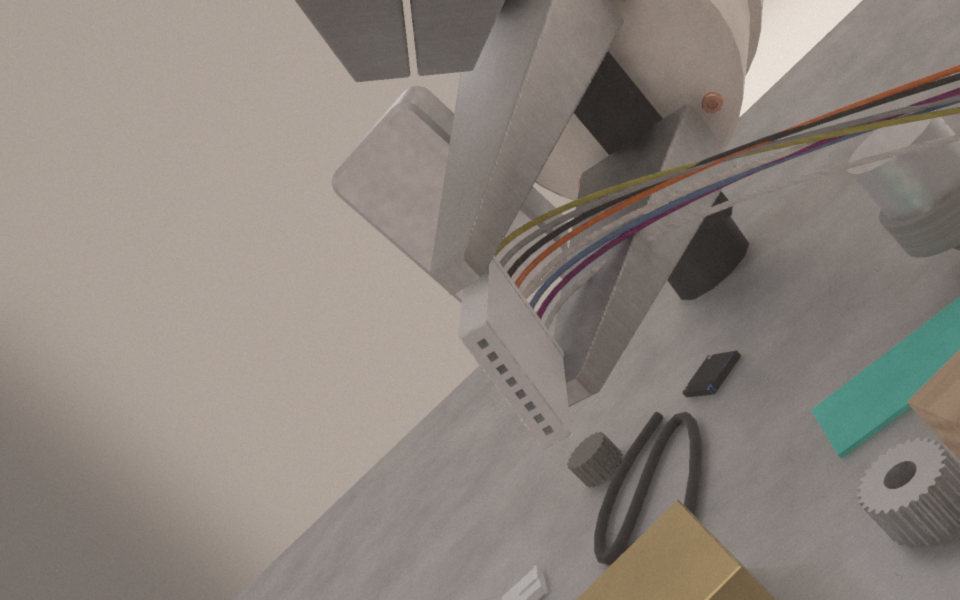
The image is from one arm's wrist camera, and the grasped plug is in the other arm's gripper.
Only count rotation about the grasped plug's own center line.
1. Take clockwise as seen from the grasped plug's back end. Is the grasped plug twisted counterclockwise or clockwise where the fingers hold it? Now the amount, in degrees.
counterclockwise, 7 deg
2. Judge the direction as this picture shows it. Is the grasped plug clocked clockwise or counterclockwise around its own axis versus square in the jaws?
clockwise
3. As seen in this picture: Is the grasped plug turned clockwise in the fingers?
yes
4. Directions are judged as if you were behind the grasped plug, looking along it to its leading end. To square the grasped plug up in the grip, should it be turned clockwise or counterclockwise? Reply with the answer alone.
clockwise
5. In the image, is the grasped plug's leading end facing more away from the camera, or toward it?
toward
